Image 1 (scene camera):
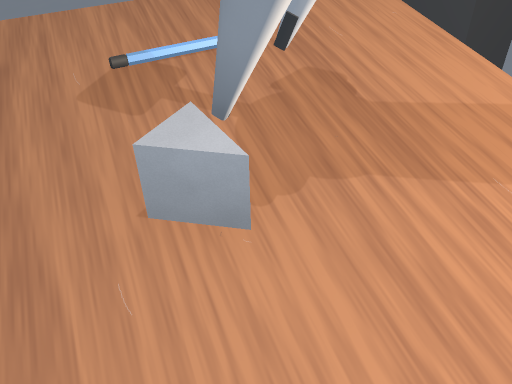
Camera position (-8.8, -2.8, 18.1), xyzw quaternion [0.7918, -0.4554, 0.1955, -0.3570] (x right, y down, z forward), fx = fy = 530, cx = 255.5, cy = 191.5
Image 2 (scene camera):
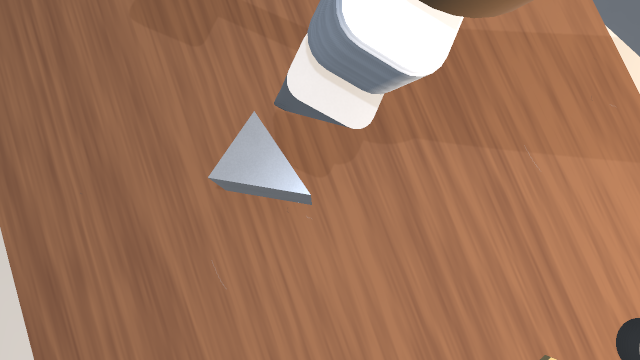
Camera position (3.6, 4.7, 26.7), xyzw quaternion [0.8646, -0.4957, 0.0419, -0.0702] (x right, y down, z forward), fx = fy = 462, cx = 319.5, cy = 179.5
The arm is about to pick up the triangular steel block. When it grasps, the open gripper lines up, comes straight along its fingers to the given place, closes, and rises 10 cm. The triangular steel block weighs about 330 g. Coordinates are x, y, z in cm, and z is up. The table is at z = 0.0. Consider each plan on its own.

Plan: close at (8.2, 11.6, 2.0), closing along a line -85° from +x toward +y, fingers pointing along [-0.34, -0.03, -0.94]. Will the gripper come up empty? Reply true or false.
true

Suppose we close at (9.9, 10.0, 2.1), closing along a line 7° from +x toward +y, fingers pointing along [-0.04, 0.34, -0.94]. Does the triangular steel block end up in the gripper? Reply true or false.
false

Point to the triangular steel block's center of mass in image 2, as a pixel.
(262, 169)

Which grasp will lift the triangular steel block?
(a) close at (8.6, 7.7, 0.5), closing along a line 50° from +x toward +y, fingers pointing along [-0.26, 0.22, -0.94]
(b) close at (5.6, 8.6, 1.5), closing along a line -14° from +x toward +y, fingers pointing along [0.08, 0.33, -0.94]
(b)

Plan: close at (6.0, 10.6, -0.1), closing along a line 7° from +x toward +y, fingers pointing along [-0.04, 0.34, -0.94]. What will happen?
A finger hits the table on the way in.
